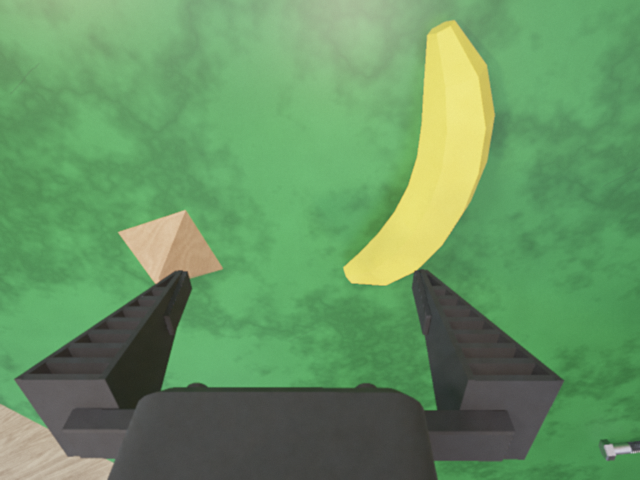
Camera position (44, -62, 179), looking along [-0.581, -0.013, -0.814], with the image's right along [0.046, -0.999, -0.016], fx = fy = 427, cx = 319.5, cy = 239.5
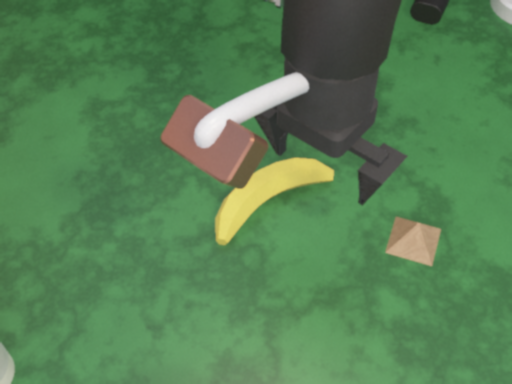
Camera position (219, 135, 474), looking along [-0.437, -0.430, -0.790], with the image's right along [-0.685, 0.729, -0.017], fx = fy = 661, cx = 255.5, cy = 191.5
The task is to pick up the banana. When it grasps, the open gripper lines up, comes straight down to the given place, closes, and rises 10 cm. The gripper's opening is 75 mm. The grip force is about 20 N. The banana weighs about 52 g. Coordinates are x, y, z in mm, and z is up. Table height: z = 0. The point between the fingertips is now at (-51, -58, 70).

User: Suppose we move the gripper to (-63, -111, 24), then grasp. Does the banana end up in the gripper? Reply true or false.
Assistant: false

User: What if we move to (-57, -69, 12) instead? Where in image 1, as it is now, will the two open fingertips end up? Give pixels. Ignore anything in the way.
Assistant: (250, 208) and (414, 207)

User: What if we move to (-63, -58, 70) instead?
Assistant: (195, 305) and (406, 305)

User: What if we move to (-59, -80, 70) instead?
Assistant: (257, 300) and (472, 300)

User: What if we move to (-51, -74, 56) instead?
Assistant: (243, 257) and (450, 256)

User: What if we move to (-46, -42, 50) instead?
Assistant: (159, 234) and (362, 233)

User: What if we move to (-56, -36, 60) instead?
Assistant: (137, 271) and (344, 270)

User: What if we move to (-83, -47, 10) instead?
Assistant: (207, 249) and (359, 248)
